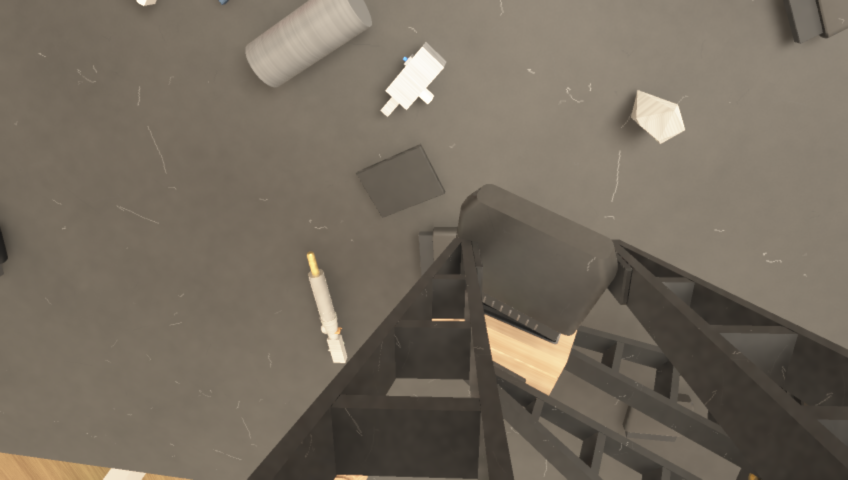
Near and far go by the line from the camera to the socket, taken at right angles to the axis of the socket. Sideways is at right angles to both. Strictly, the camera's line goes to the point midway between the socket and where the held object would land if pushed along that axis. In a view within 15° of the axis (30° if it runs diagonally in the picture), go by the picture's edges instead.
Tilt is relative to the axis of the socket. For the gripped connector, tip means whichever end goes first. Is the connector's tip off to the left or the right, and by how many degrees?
The left, 2.4°
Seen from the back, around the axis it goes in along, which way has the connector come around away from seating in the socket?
Clockwise
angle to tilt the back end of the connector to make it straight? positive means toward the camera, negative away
-7.7°
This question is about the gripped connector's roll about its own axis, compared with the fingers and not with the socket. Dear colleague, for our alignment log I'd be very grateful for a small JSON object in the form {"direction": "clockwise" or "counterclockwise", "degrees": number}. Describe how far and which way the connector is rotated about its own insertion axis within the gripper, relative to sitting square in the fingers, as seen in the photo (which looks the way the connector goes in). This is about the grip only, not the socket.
{"direction": "clockwise", "degrees": 29.9}
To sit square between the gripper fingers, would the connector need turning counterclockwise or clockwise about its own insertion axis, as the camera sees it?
Counterclockwise
